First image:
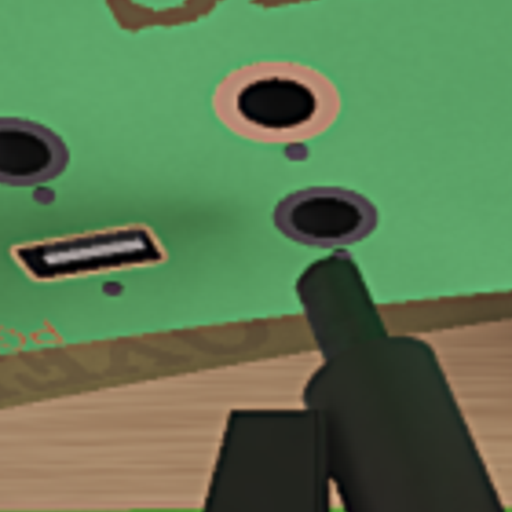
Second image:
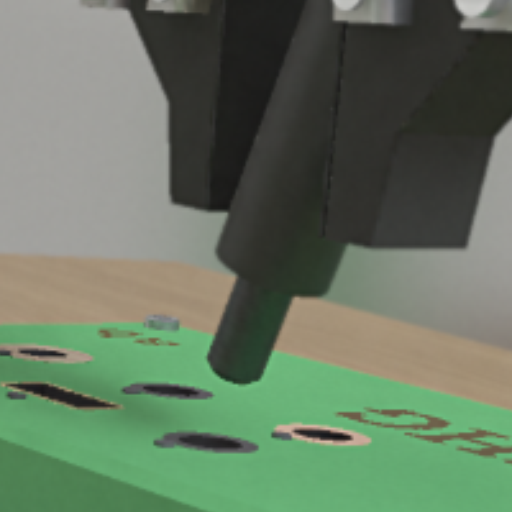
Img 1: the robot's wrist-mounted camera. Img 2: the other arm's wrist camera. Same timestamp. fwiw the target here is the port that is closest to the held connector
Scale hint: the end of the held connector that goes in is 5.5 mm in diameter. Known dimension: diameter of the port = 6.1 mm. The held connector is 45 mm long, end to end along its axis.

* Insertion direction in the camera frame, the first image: [0.00, -0.94, 0.35]
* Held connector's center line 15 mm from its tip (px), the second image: (287, 228)
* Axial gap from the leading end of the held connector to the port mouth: 6.5 mm
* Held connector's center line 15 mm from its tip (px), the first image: (386, 421)
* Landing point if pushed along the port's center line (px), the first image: (325, 208)
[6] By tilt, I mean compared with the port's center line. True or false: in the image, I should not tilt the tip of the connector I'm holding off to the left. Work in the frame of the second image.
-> True
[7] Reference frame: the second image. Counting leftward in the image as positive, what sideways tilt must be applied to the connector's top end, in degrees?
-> 13°
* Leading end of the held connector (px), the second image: (231, 374)
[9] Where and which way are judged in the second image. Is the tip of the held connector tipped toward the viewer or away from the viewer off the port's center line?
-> Away
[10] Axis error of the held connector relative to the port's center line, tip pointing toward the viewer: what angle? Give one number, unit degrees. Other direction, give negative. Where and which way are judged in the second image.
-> -15
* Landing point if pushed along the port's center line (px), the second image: (222, 442)
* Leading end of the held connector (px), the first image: (324, 271)
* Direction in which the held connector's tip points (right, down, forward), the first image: [-0.33, -0.86, 0.38]
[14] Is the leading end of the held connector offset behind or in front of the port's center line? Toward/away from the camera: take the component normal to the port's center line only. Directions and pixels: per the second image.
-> Behind
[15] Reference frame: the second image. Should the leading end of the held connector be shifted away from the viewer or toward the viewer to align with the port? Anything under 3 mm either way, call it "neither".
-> neither
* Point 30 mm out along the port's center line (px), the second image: (250, 114)
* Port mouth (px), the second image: (210, 442)
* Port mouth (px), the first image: (325, 217)
